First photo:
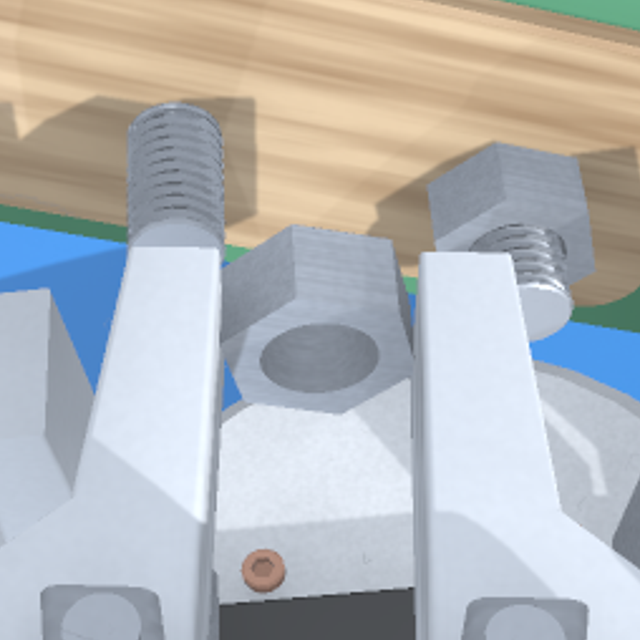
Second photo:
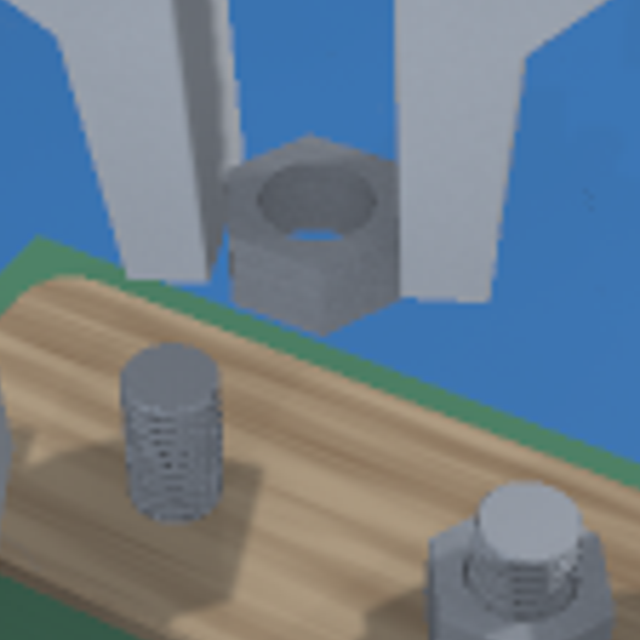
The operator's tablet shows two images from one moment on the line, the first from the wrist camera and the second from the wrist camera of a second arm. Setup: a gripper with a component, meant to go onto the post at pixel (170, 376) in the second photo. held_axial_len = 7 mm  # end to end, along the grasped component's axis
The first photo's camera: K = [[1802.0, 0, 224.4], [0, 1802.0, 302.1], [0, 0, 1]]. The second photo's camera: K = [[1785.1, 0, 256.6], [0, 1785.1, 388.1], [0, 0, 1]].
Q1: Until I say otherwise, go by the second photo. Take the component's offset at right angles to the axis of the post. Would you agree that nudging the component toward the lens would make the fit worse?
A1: No

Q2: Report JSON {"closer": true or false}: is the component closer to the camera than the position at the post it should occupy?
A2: {"closer": false}

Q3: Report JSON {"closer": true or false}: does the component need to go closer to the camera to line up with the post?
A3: {"closer": true}

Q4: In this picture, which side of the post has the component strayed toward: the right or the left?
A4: It has strayed toward the right.

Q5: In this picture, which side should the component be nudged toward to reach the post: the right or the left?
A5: It should be nudged toward the left.

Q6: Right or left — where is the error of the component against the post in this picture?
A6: Right

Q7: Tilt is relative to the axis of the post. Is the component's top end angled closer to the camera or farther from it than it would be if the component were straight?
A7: It's angled closer to the camera.

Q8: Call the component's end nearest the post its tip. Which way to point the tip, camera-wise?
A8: Toward the camera.
